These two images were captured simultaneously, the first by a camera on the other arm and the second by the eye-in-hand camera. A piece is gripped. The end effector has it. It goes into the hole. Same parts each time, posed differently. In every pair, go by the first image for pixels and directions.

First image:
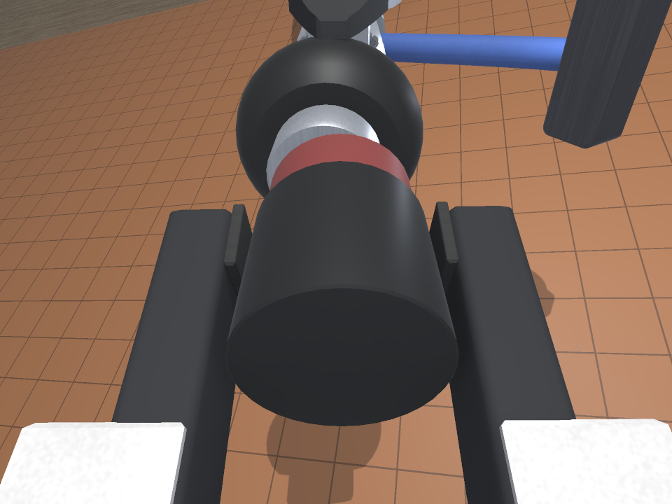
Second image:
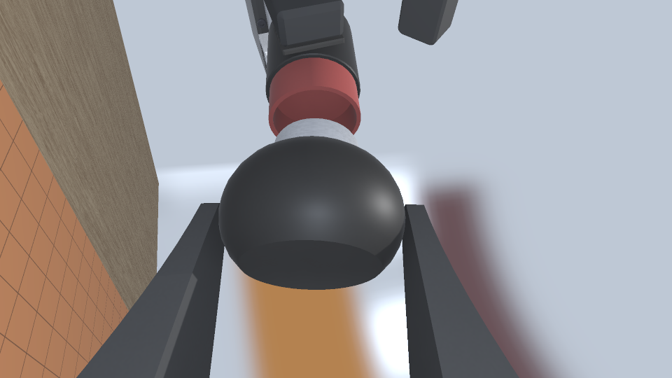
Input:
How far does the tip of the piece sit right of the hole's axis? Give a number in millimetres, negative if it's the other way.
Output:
-3.9
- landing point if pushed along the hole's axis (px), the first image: (324, 199)
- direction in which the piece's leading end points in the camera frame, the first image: [-0.03, 0.58, -0.81]

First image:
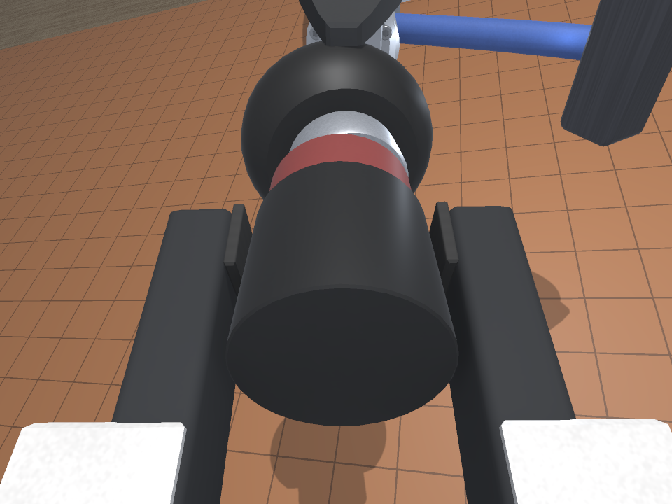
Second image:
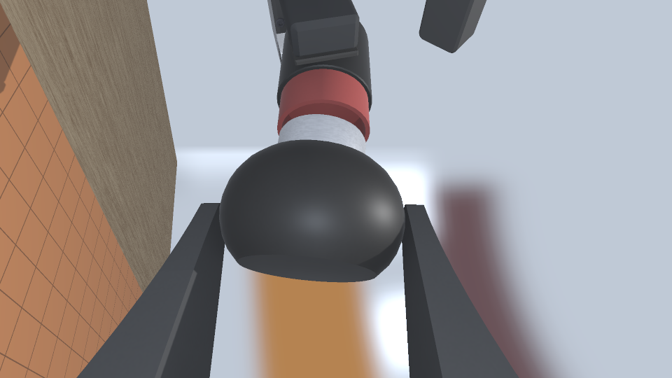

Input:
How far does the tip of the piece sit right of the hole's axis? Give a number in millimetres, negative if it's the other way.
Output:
+2.4
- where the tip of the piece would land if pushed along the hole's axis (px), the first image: (350, 199)
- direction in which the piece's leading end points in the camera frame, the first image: [0.10, 0.58, -0.81]

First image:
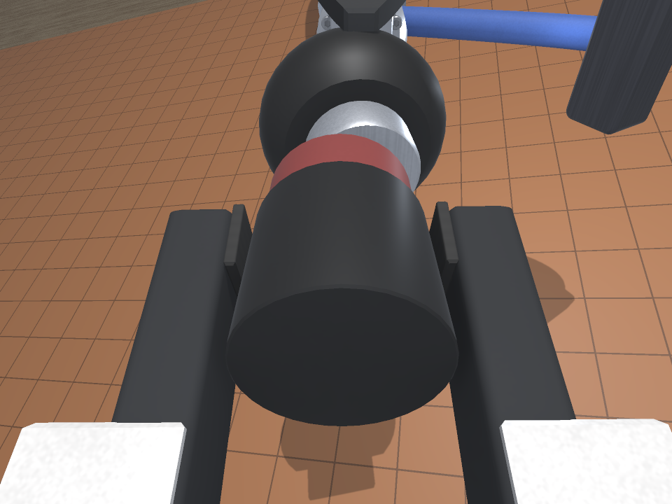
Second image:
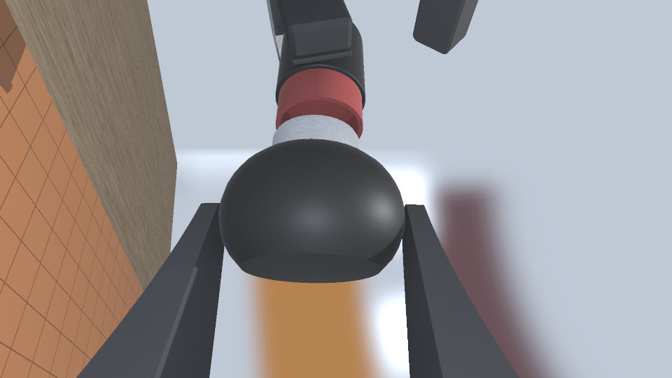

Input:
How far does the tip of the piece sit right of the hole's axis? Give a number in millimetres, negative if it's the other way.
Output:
+6.2
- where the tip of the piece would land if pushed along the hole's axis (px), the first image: (365, 200)
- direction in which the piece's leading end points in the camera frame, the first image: [0.08, 0.64, -0.76]

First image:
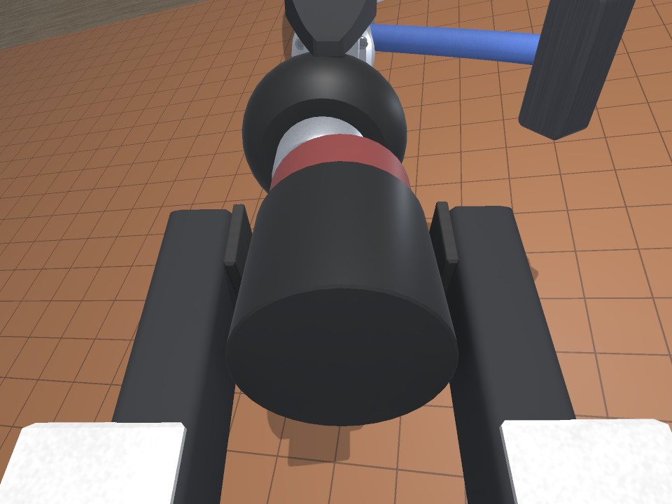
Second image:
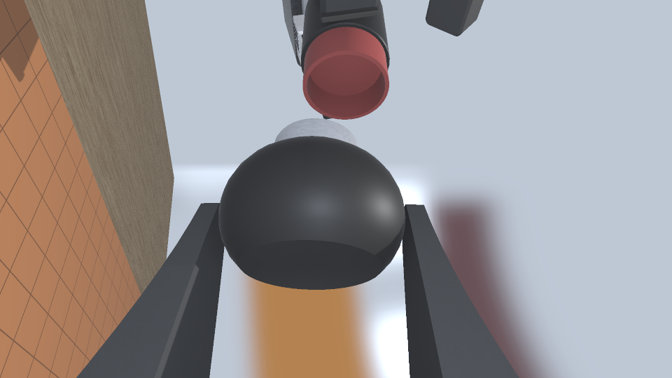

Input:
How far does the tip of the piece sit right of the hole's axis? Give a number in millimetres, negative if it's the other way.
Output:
-5.0
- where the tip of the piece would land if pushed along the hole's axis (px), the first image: (319, 234)
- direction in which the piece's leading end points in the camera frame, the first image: [-0.01, 0.64, -0.77]

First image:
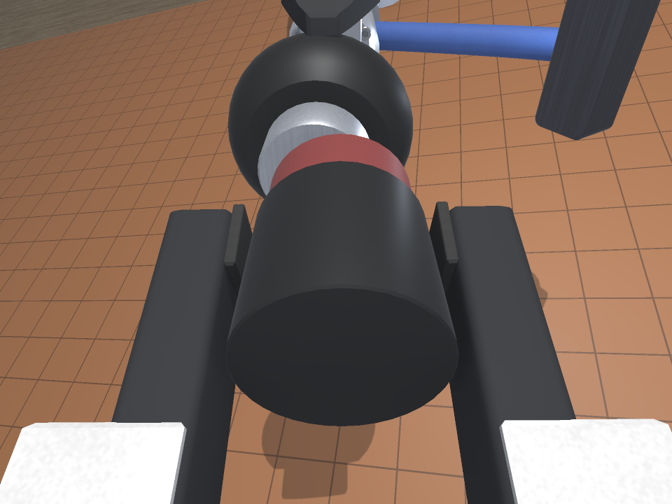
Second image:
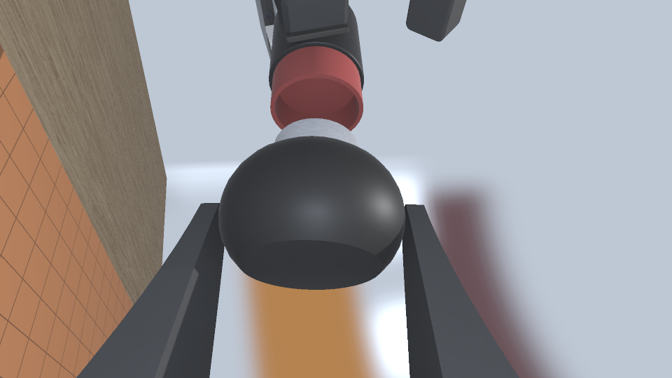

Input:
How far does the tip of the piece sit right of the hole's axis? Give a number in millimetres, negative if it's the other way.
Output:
-6.6
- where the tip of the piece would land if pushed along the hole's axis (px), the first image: (313, 201)
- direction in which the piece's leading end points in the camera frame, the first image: [-0.02, 0.61, -0.79]

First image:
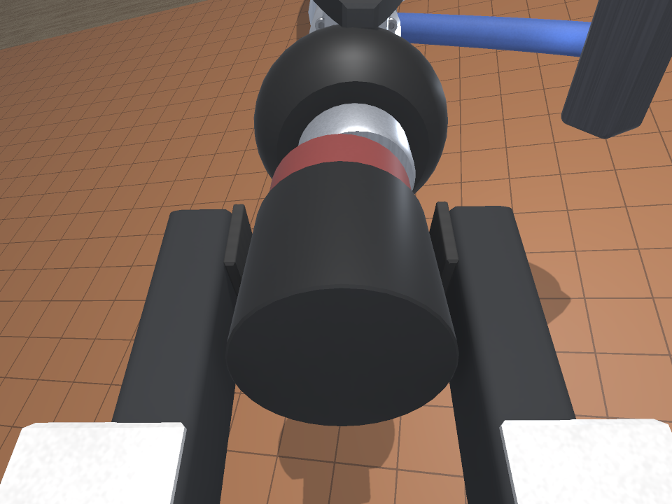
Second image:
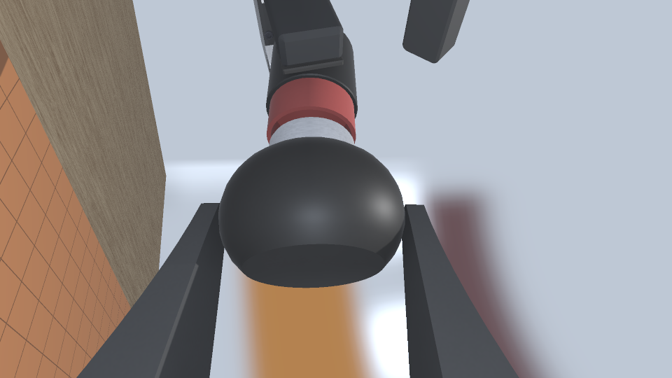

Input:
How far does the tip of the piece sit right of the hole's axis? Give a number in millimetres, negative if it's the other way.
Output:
+3.9
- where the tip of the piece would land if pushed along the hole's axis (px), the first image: (356, 197)
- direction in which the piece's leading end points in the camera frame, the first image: [0.02, 0.67, -0.74]
